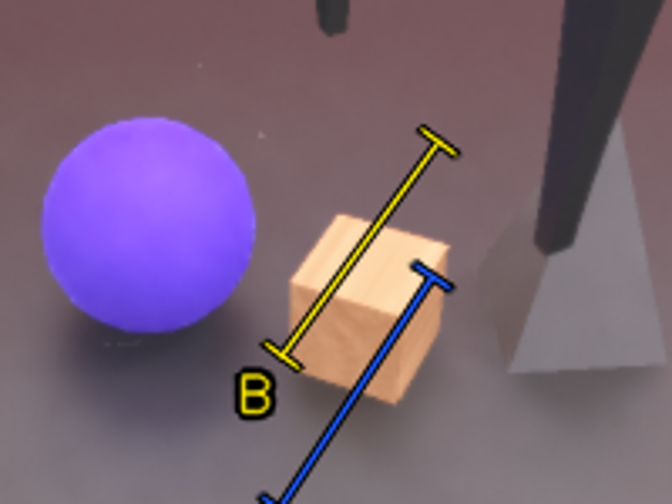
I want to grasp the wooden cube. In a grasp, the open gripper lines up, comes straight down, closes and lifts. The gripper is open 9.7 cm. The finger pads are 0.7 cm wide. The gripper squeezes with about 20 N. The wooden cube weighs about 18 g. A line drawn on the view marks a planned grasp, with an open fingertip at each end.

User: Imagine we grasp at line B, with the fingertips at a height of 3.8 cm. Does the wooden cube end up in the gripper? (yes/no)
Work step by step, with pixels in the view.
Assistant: Open fingertips: (282, 355) and (438, 141)
Way in: clear.
Between the pads: nothing. They close 0.7 cm short of it.
Answer: no
